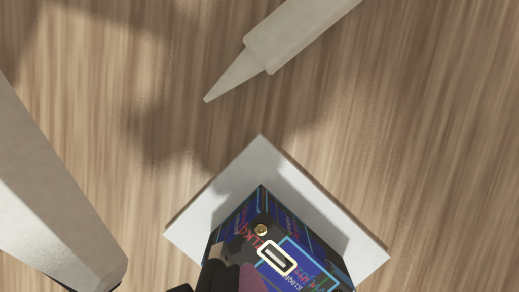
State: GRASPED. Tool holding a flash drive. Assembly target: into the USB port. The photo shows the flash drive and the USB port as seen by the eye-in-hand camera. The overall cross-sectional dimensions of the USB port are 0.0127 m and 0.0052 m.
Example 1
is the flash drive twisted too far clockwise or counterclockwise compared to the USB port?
clockwise

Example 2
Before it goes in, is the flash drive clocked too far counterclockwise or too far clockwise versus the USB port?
clockwise

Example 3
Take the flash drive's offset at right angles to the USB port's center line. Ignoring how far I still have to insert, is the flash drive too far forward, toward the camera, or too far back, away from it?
It's too far forward.

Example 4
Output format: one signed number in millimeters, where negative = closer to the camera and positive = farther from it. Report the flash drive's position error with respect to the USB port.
-3.1

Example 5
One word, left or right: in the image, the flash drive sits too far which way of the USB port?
left

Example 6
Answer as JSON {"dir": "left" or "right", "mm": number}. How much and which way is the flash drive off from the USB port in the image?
{"dir": "left", "mm": 18.2}

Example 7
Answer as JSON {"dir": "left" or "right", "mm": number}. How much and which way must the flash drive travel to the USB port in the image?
{"dir": "right", "mm": 18.2}
